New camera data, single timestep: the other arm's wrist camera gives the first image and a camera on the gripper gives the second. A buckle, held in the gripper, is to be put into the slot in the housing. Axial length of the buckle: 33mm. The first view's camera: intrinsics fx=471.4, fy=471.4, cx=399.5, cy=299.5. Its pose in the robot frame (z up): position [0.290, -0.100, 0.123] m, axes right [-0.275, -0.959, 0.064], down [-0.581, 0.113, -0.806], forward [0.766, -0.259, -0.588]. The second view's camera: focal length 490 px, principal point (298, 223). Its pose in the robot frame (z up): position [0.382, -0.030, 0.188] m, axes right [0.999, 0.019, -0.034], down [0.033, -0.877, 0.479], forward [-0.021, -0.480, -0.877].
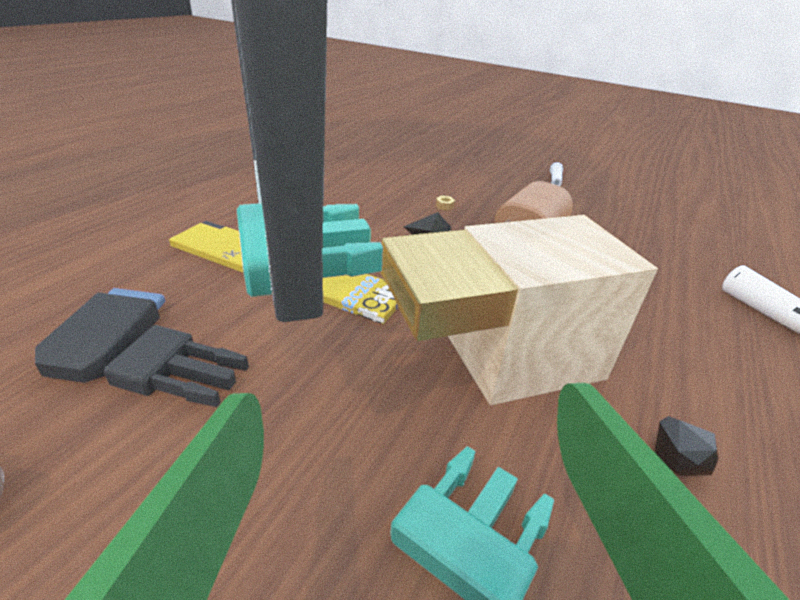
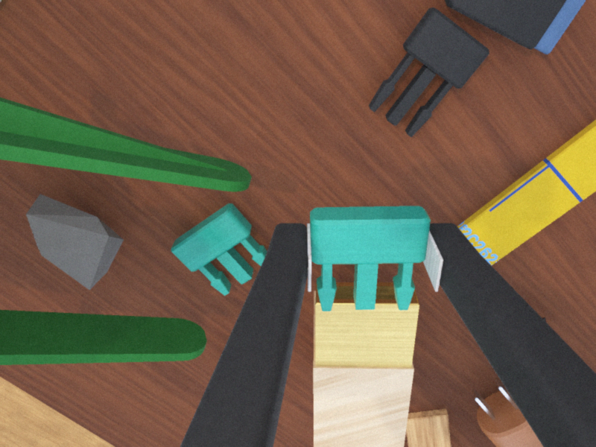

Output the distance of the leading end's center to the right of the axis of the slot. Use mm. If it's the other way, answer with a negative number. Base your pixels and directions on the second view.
0
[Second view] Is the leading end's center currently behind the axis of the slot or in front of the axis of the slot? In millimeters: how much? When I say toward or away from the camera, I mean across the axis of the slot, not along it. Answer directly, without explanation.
21 mm in front
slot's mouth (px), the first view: (397, 286)
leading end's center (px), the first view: (368, 235)
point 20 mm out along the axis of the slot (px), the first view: (333, 295)
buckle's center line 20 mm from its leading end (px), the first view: (293, 242)
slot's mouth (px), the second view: (365, 292)
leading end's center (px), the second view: (363, 303)
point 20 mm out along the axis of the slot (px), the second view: (368, 245)
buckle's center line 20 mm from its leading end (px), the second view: (366, 250)
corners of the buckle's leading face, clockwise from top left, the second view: (320, 297), (404, 296), (408, 310), (321, 311)
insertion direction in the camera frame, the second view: [0.02, 0.88, 0.48]
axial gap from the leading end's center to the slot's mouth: 11 mm
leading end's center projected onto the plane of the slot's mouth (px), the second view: (362, 329)
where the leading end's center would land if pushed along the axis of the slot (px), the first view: (405, 231)
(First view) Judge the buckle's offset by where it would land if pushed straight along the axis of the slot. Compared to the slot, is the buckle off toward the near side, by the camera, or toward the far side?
Toward the near side, 13 mm.
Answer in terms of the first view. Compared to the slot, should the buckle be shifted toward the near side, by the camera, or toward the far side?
Toward the far side, 13 mm.
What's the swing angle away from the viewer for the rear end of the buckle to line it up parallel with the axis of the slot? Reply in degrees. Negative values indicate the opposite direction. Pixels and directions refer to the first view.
0
